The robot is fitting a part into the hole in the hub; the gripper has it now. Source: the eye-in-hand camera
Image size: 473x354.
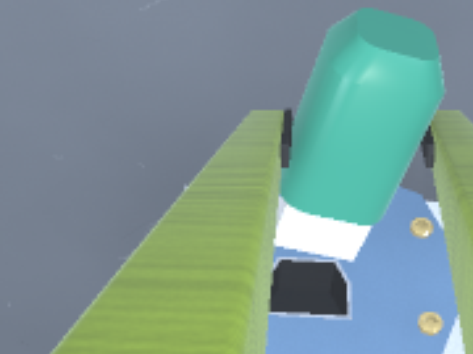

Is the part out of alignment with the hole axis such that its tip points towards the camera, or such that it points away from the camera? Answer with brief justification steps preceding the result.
If it were straight, the part would be seen about 39° from end-on
It's seen about 48° from end-on
Its rear end leans 48 - 39 = 9° away from the camera, so its tip points towards the camera
So: towards
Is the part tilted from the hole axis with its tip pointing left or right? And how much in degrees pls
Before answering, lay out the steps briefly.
Tip at (311, 229)
50 mm back along its center line: (397, 34)
If it were straight, that would be at (336, 43)
The difference has a component of 59.8 px right
At about 5.85 px/mm, that's 59.8 / 5.85 = 10.2 mm
Its rear end leans asin(10.2 / 50) = 12° that way, so its tip points left
So: left, 12 degrees
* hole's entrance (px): (307, 287)
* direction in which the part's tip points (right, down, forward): [-0.31, 0.76, 0.56]
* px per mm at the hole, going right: 4.4
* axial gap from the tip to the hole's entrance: 20.4 mm
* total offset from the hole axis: 0.9 mm
